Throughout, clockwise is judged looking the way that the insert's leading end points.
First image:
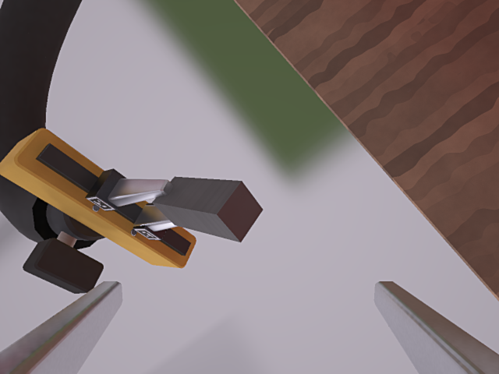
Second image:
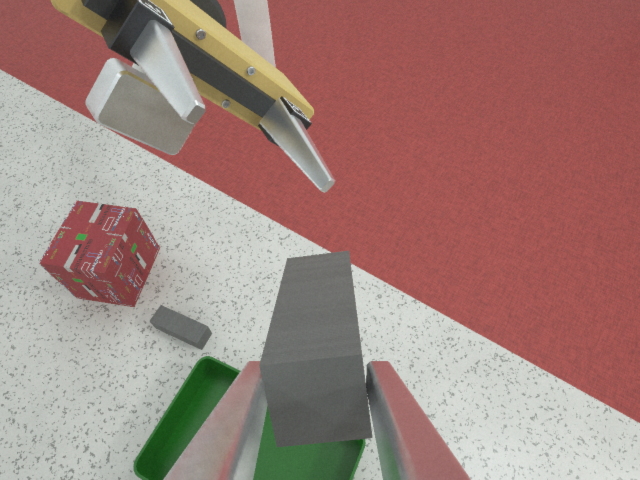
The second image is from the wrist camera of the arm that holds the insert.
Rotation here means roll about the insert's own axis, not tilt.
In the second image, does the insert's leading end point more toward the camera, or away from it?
away
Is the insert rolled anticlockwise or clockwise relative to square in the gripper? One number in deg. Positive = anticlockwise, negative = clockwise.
8.1
